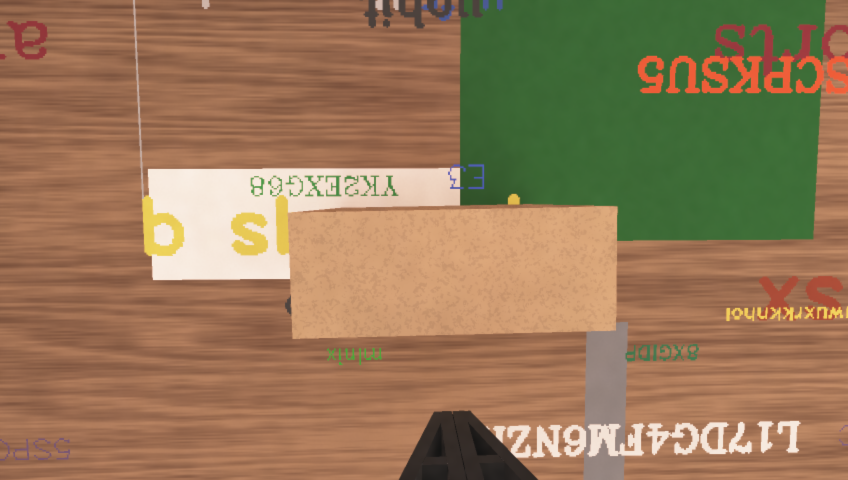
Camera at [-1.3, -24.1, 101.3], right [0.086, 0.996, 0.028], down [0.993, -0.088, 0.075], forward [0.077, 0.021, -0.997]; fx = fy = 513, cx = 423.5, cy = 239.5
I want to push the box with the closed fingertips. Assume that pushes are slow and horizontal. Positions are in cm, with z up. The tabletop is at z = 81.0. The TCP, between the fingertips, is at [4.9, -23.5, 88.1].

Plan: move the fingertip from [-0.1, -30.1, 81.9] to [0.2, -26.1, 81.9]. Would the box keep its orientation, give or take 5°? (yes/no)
yes
